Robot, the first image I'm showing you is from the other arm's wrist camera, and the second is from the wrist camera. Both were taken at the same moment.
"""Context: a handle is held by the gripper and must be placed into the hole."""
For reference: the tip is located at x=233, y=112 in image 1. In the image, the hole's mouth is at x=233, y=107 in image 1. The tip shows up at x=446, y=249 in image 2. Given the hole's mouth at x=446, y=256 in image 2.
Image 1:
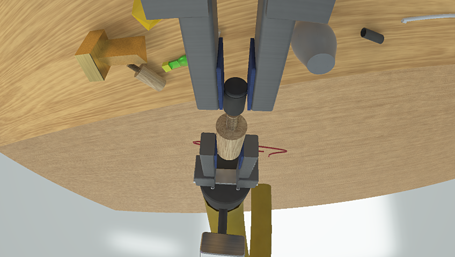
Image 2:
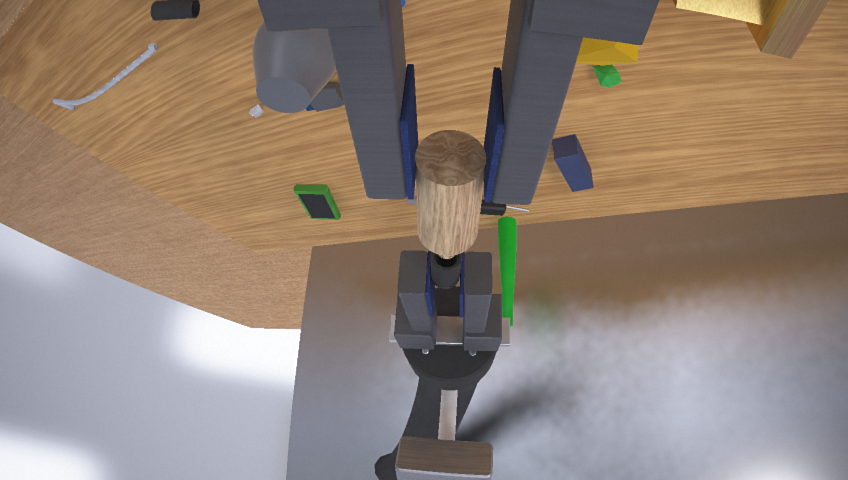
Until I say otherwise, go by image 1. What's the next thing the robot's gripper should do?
It's lined up and straight, so push it straight in.
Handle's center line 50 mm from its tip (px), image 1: x=229, y=141
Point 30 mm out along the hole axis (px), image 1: x=231, y=127
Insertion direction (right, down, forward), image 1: [0.04, -0.46, -0.89]
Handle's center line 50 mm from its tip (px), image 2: x=449, y=188
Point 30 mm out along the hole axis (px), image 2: x=447, y=225
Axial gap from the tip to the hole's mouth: 7.2 mm
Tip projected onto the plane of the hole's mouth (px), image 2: x=446, y=256
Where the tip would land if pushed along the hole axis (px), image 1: x=233, y=107
